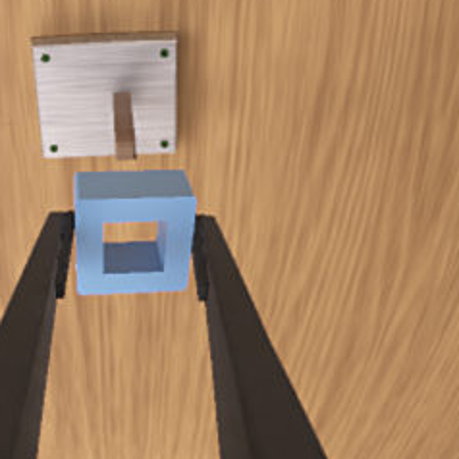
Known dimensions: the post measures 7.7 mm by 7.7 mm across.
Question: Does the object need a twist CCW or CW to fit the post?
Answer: It needs a 3° twist CCW.

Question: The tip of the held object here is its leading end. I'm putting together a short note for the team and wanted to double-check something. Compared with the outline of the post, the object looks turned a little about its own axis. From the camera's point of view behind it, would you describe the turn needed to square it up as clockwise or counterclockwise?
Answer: Counterclockwise

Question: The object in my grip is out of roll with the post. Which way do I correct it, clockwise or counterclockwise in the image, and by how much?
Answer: Counterclockwise, by 3°.
